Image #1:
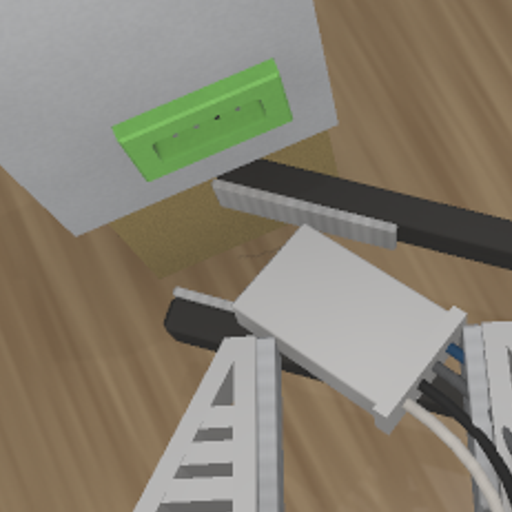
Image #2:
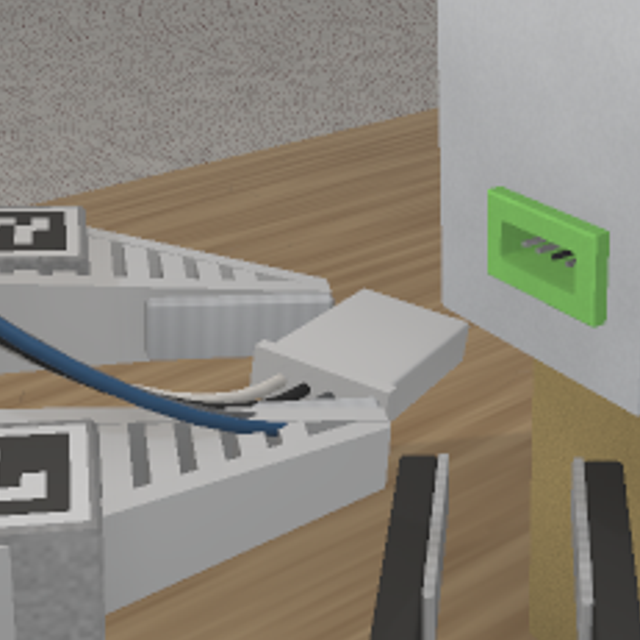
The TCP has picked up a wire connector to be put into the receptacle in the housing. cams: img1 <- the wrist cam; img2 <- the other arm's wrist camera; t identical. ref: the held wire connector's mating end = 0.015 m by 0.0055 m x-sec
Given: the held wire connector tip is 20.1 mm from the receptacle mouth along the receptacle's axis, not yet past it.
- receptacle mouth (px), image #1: (210, 131)
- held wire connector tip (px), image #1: (270, 272)
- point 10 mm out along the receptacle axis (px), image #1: (237, 195)
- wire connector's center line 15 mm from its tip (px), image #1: (362, 332)
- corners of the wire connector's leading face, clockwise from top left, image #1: (303, 220), (308, 242), (237, 324), (229, 304)
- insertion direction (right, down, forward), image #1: [-0.38, -0.88, 0.28]
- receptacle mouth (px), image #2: (536, 256)
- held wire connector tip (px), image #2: (412, 324)
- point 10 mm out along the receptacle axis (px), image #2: (476, 275)
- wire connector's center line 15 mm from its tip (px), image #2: (358, 363)
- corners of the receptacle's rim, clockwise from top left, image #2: (500, 219), (575, 253), (574, 296), (500, 260)
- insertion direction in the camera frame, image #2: [0.82, -0.26, 0.51]
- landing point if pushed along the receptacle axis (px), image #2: (536, 285)
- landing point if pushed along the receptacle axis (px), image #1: (217, 145)

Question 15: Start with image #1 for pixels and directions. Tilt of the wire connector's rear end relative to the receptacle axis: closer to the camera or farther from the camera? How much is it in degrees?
8° closer

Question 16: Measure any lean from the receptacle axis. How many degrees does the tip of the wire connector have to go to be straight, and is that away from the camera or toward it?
8°, toward the camera

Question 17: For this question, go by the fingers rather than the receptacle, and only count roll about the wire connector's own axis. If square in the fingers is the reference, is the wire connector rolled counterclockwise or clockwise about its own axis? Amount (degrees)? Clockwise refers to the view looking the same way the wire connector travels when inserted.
3° counterclockwise

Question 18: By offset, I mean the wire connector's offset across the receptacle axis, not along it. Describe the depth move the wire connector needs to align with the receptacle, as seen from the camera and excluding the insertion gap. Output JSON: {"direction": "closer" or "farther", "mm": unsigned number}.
{"direction": "closer", "mm": 4.1}

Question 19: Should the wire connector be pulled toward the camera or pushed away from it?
pulled

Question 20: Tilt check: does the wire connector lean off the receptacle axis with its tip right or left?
left

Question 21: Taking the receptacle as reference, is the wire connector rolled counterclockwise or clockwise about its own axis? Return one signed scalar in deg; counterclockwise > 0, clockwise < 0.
-7

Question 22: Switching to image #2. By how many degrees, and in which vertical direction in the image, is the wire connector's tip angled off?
9° up

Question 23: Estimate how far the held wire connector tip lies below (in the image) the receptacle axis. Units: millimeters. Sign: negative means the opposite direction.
3.6

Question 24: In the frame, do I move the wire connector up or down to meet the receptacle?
up
